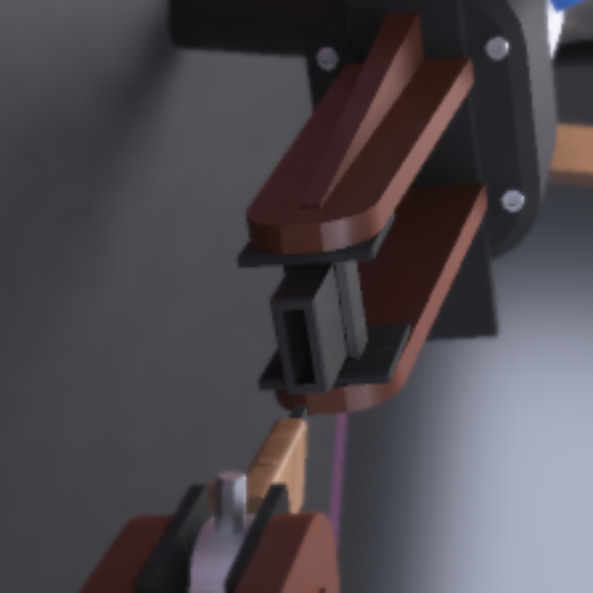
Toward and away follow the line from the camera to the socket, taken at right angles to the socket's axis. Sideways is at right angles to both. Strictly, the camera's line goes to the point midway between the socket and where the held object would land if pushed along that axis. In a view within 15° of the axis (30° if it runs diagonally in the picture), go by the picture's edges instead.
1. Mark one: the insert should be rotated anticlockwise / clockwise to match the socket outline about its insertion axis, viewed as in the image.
anticlockwise

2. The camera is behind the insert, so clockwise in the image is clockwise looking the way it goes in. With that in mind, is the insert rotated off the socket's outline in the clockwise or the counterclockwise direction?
It's rotated off in the clockwise direction.

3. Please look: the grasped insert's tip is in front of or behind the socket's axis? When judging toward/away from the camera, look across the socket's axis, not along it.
Behind

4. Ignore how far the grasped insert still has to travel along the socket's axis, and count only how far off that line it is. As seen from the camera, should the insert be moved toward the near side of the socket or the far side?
near

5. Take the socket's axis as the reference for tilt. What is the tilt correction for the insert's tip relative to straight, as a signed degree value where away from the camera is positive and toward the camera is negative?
-13°

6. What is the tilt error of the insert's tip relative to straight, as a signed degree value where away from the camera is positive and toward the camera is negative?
+13°
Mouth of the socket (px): x=299, y=347
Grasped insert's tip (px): x=301, y=437
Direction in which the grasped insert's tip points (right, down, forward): [-0.12, -0.17, 0.98]
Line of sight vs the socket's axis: 27°

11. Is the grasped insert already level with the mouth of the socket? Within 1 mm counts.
No
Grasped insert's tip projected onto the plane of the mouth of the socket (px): x=312, y=414
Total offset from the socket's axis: 10.9 mm
